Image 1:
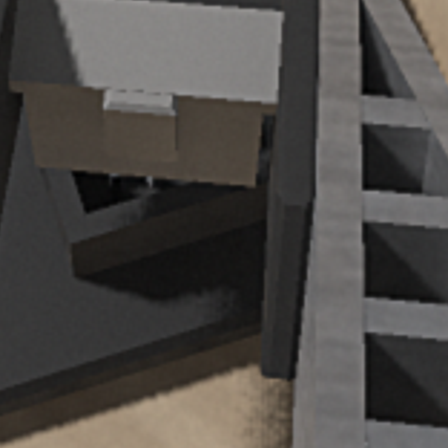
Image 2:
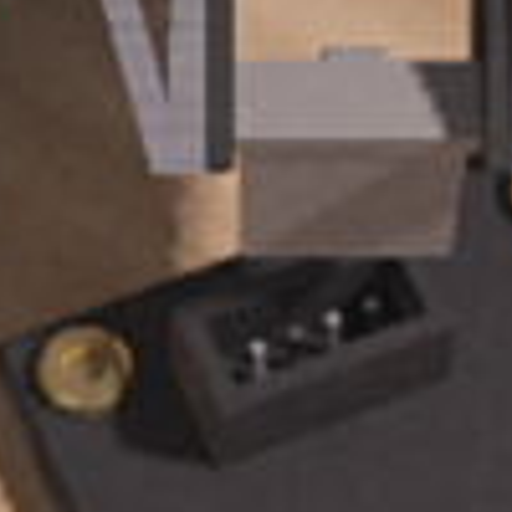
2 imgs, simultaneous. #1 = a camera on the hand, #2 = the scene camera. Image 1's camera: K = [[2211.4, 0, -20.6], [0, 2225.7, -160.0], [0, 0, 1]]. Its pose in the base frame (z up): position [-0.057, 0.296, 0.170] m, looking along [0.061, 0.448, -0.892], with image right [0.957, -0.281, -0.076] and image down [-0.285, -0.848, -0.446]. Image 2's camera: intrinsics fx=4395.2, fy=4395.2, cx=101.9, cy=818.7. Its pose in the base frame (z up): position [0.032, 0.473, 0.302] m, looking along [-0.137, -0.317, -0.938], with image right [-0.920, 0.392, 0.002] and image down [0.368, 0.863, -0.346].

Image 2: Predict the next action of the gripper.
Twist the grasped connector 23 deg counterclockwise, as seen from its top. Shift the grasped connector 1.2 mm left and 2.9 mm closer to the camera. Then slide it straight in.

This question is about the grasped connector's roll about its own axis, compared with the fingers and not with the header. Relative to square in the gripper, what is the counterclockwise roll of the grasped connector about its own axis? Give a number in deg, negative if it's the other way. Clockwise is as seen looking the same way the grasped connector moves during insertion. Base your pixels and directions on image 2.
0
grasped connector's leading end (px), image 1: (148, 139)
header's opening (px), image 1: (172, 146)
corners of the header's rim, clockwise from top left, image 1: (61, 141), (258, 80), (285, 152), (85, 214)
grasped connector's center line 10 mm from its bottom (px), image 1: (146, 88)
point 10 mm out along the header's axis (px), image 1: (173, 99)
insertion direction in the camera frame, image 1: [0.08, 0.45, 0.89]
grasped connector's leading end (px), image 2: (342, 222)
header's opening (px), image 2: (316, 316)
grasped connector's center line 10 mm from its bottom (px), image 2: (350, 153)
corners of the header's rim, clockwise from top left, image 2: (203, 320), (395, 246), (428, 312), (235, 387)
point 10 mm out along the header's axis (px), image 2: (322, 252)
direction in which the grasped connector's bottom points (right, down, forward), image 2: [0.00, 0.35, 0.94]
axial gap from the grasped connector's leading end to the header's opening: 9.2 mm
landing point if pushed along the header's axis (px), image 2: (336, 282)
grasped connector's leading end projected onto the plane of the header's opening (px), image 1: (149, 181)
